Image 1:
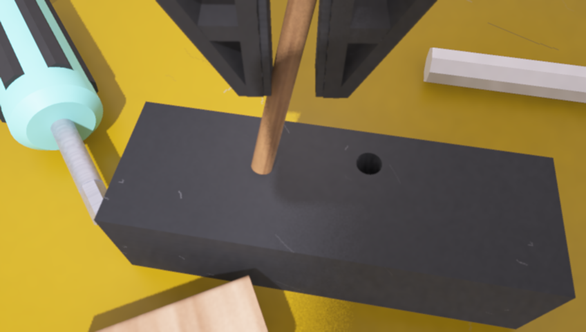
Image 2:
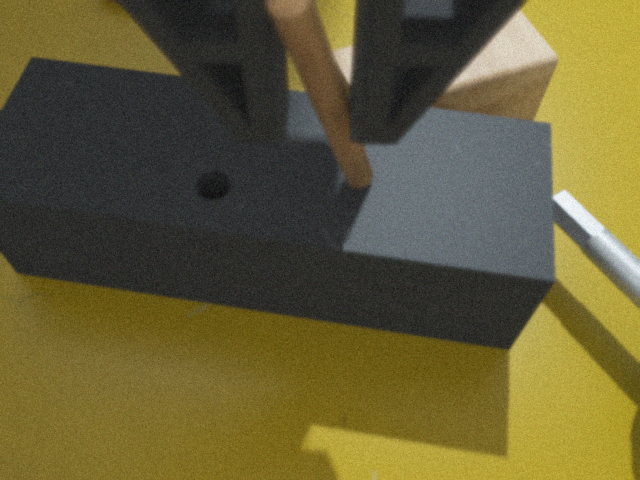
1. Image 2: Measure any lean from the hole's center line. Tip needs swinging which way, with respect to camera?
Toward the camera.
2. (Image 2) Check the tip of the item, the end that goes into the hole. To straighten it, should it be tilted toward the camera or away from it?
Toward the camera
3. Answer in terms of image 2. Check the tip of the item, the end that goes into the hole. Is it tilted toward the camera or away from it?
Away from it
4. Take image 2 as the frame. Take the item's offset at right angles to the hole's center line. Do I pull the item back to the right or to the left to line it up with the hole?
left
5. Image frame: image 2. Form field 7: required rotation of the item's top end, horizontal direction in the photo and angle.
Right, 13°
